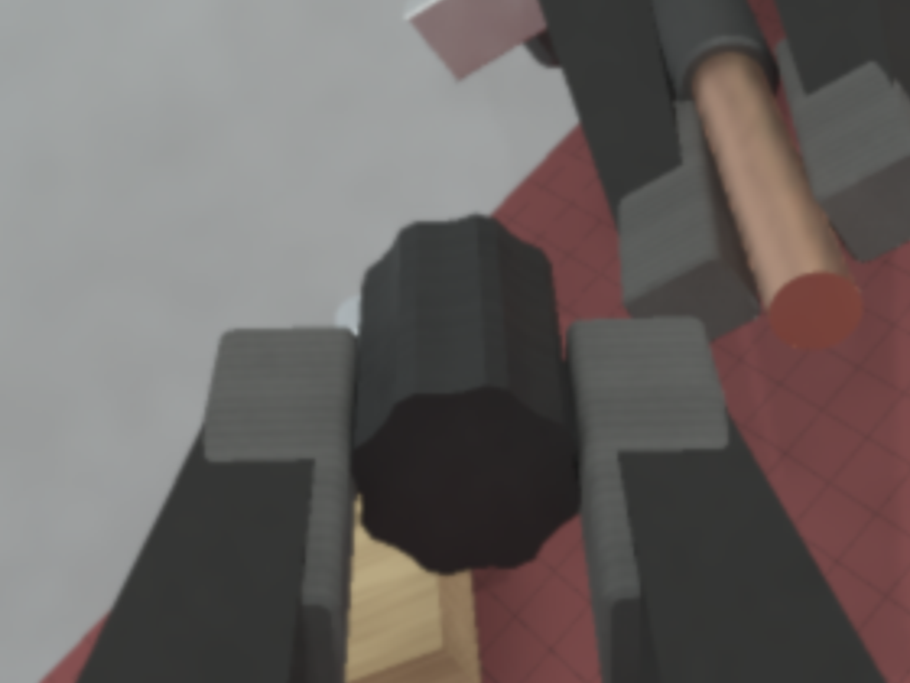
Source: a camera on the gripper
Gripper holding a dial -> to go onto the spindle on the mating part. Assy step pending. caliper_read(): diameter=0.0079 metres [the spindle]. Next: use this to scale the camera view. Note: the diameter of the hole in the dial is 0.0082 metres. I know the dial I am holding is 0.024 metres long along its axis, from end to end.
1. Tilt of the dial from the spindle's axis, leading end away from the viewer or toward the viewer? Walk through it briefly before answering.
Leading end at [459, 297]
20 mm back along its center line: [465, 450]
If it were straight, that would be at [466, 458]
The difference has a component of 7.1 px toward the viewer
At about 11.32 px/mm, that's 7.1 / 11.32 = 0.6 mm
Its rear end leans asin(0.6 / 20) = 2° that way, so its leading end points away from the viewer
Answer: Away

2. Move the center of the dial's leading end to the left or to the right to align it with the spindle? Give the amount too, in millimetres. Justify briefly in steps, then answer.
Leading end at [459, 297], spindle at [815, 311]
Gap along the axis ≈ 0.8 mm
Pushed straight on, it lands at [459, 292]
Its miss has a component of 344.3 px to the left
Scale that way ≈ 12.01 px/mm
Offset = 344.3 / 12.01 = 28.7 mm
Answer: Right, 28.7 mm

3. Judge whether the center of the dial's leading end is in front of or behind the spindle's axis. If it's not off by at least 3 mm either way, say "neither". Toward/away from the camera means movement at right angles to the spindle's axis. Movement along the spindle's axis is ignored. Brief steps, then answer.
Leading end at [459, 297], spindle at [815, 311]
Gap along the axis ≈ 0.8 mm
Pushed straight on, it lands at [459, 292]
Its miss has a component of 86.2 px toward the viewer
Scale that way ≈ 10.0 px/mm
Offset = 86.2 / 10.0 = 8.6 mm
Answer: In front
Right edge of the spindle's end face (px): [862, 302]
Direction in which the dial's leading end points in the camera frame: [0.01, -0.37, 0.93]
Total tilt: 2°
